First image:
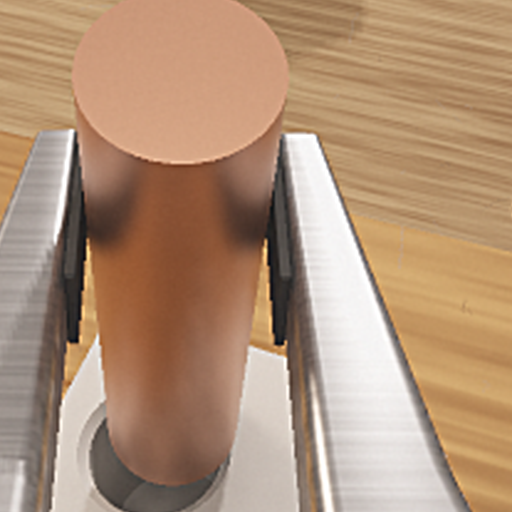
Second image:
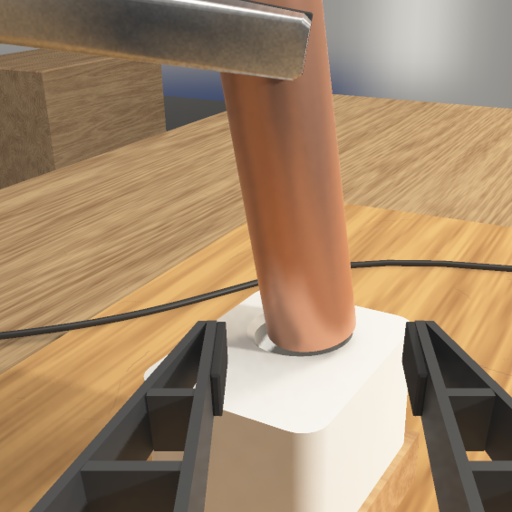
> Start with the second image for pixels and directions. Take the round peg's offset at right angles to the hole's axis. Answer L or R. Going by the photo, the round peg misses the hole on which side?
R
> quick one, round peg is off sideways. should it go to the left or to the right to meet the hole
to the left
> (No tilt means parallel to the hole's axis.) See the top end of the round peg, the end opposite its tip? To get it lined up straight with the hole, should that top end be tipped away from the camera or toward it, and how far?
Away from the camera, 6.5 degrees.
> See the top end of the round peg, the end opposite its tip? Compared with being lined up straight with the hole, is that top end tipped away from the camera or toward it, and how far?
Toward the camera, 6.5 degrees.
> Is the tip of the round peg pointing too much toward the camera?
No
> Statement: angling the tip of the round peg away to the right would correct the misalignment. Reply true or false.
false
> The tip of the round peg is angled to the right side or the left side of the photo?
It is angled to the right side.
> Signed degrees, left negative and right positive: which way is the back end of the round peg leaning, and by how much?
-7.2°
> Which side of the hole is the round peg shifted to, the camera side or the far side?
The camera side, 4 mm.
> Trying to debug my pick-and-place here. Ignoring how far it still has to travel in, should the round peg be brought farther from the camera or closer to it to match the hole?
Farther
